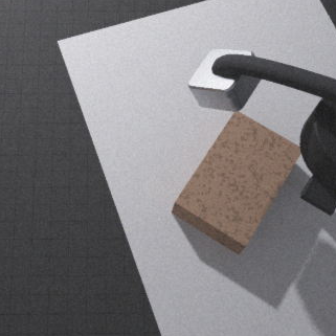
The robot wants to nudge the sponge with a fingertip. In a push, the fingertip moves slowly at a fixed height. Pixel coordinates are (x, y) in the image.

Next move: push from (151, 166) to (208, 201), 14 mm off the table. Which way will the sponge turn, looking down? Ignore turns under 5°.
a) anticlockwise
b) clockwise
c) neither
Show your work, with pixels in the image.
In the image, it goes mostly right.
The center of mass is at (237, 180).
The push's line passes below the center of mass.
Pushing right, below the center of mass, turns it counterclockwise.
Answer: a
